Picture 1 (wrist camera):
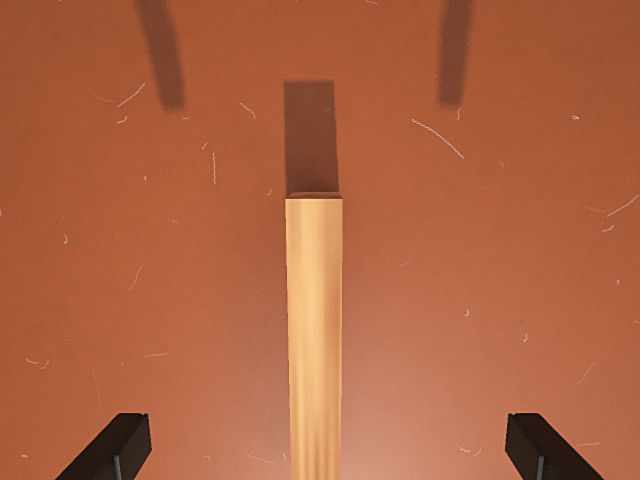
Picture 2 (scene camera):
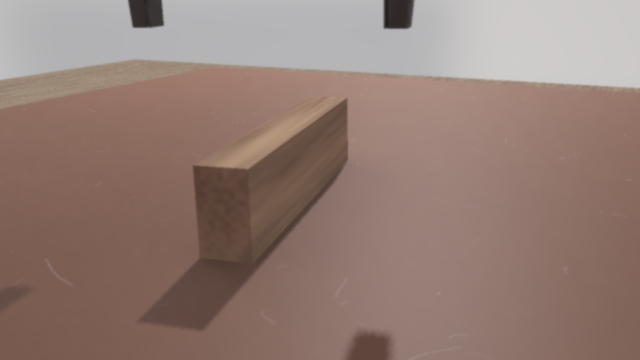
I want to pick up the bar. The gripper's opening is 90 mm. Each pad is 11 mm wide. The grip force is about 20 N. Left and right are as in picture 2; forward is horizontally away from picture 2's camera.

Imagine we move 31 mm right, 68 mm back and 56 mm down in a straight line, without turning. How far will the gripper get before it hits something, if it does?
About 76 mm
